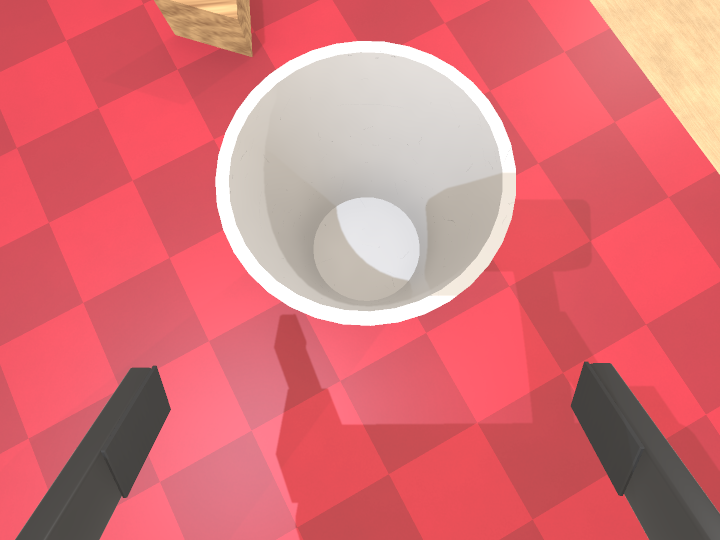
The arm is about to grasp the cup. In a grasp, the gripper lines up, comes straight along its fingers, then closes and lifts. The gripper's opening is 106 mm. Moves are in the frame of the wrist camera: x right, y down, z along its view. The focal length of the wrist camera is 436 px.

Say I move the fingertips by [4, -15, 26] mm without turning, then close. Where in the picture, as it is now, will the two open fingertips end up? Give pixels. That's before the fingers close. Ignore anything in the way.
[212, 319] and [547, 315]

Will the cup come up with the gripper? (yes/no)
no
